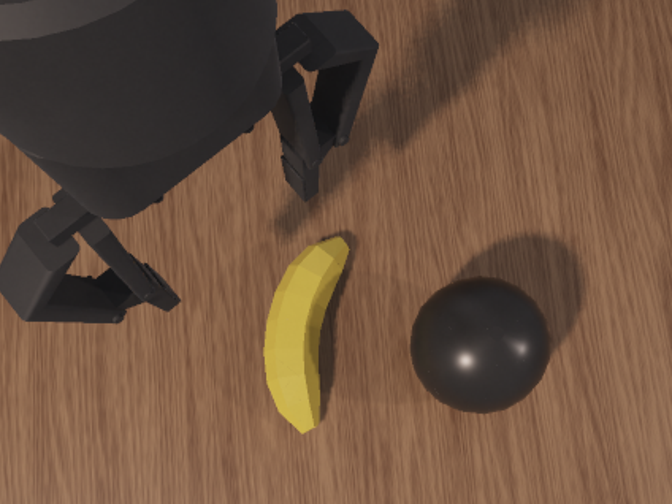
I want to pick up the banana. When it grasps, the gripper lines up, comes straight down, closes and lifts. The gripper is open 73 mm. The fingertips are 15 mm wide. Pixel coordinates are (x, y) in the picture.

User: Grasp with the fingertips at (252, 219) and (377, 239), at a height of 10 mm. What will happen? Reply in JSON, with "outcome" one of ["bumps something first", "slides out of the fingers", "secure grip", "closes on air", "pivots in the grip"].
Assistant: {"outcome": "slides out of the fingers"}
